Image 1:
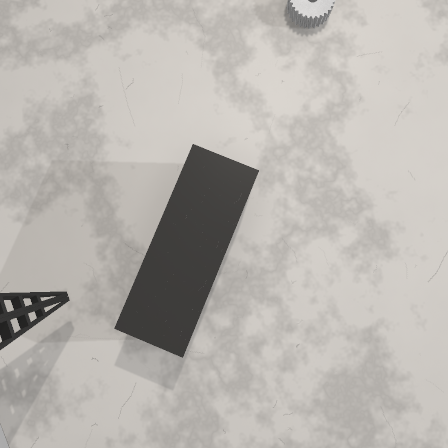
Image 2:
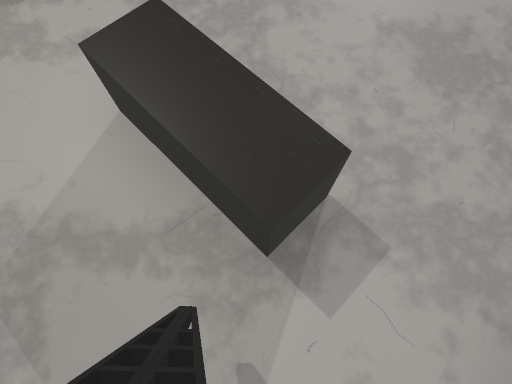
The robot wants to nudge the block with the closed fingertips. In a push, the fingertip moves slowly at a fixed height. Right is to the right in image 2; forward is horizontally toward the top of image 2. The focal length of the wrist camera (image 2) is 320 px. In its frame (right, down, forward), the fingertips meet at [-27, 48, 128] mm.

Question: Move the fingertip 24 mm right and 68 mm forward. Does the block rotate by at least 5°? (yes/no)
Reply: yes

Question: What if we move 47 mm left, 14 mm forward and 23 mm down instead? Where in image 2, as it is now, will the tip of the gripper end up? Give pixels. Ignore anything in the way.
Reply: [101, 281]

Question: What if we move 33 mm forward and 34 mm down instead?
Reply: [205, 247]
